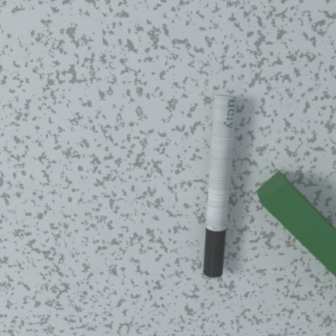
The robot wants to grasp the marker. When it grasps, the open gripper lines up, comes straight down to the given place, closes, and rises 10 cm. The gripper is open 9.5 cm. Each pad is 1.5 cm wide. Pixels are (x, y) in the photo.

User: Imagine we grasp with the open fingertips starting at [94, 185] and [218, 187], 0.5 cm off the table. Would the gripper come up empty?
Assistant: Yes.
